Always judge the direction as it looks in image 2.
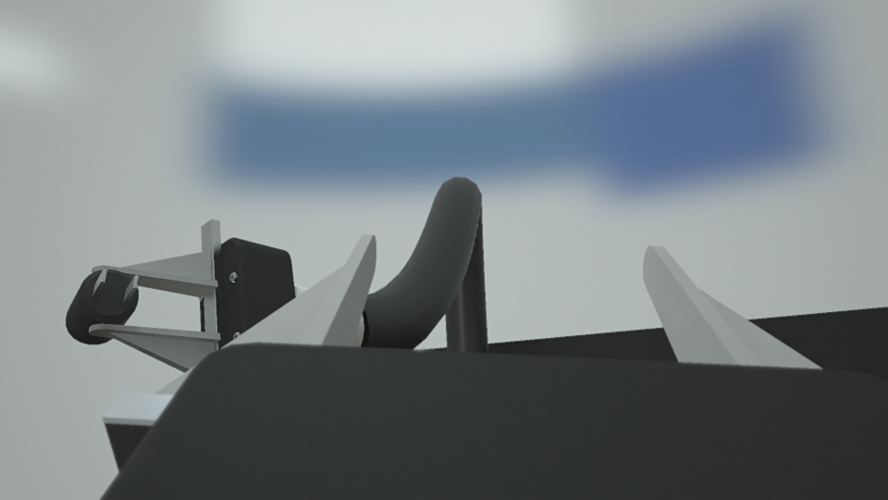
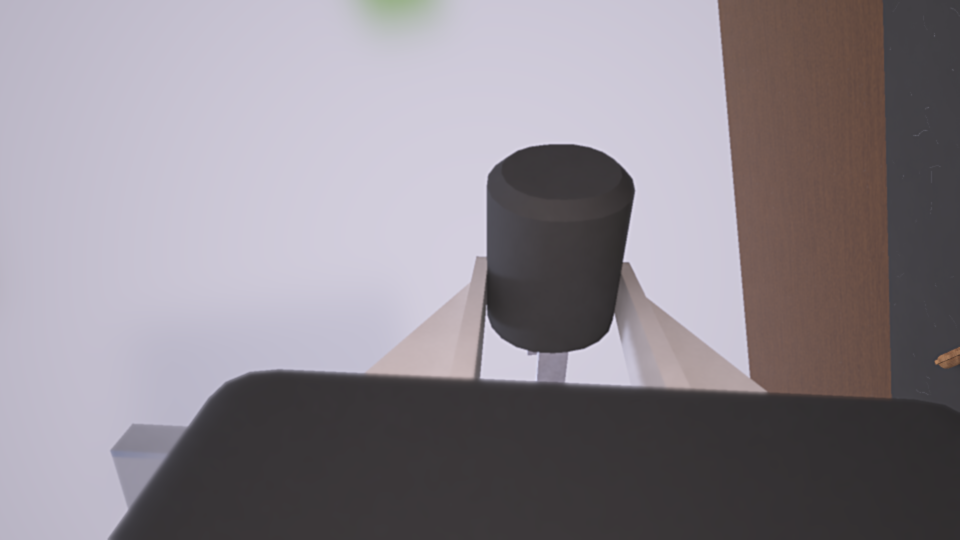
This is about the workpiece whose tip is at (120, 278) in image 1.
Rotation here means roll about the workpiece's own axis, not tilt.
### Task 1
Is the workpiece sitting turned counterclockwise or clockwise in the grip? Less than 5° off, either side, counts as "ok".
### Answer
Counterclockwise

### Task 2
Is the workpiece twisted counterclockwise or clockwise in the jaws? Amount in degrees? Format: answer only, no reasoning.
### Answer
8.3° counterclockwise
